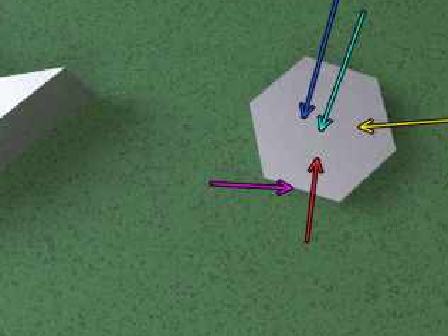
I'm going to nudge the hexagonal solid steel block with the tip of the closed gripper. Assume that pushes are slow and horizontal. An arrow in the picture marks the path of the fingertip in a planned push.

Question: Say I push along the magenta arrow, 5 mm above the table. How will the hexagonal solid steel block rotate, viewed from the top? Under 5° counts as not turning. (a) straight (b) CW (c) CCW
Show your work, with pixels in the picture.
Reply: The push goes from [211, 183] to [290, 187].
In the picture, it goes mostly right.
The center of mass is at [320, 130].
The push's line passes below the center of mass.
Pushing right, below the center of mass, turns it counterclockwise.
Answer: c
